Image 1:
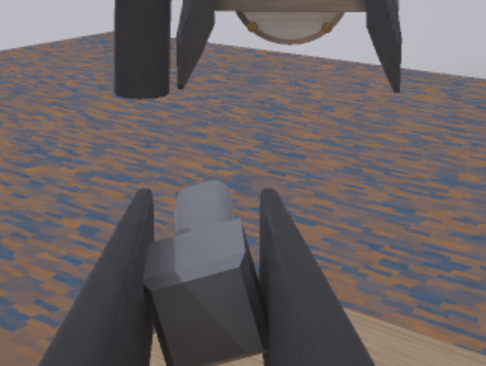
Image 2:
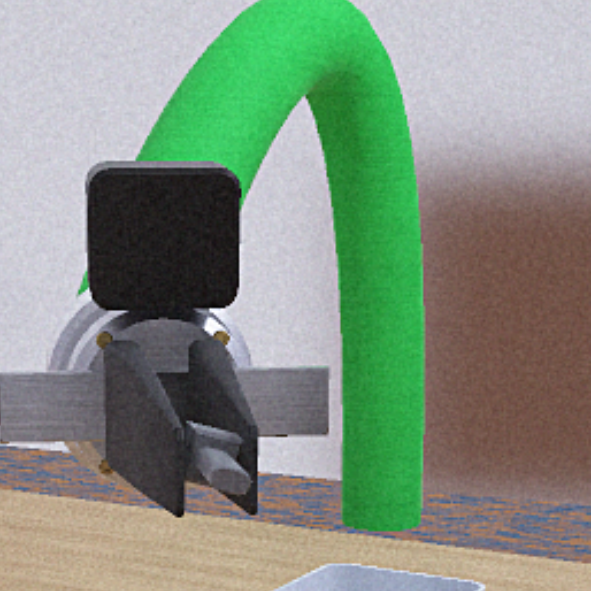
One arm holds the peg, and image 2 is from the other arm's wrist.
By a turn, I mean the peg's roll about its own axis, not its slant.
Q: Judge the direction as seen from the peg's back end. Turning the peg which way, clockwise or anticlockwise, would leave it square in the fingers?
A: clockwise
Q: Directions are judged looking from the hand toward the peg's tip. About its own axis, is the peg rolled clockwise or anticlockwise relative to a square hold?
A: anticlockwise
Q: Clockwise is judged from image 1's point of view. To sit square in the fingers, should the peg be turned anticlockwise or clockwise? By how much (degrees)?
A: 16 degrees clockwise
